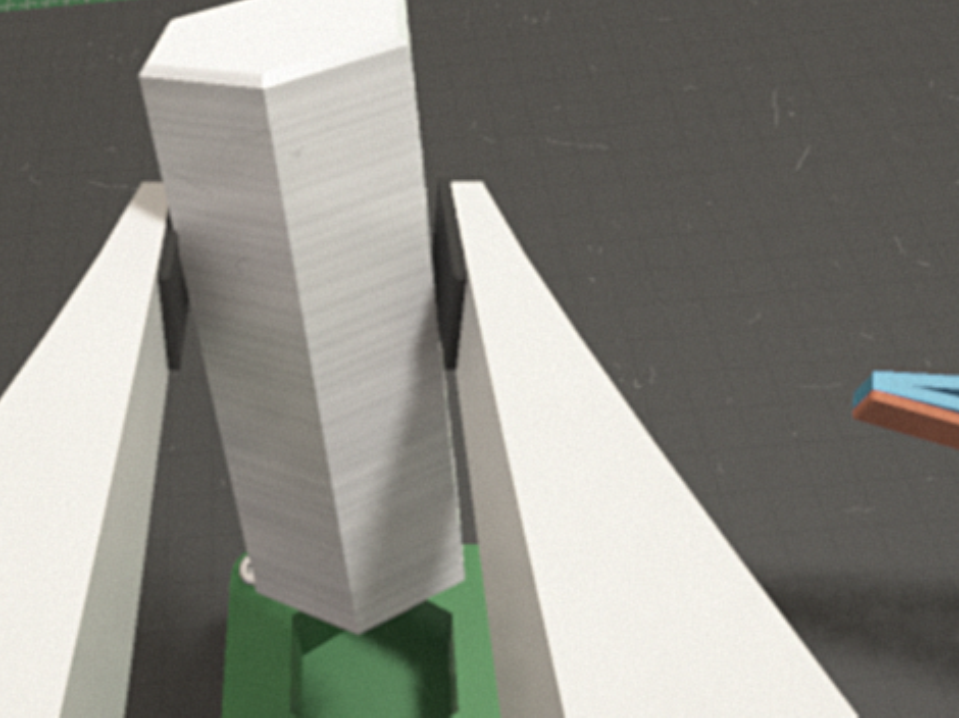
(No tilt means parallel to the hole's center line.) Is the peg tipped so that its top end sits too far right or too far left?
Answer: left

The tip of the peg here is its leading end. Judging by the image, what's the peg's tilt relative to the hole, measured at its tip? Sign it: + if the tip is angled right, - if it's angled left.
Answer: 3°

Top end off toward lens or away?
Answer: away
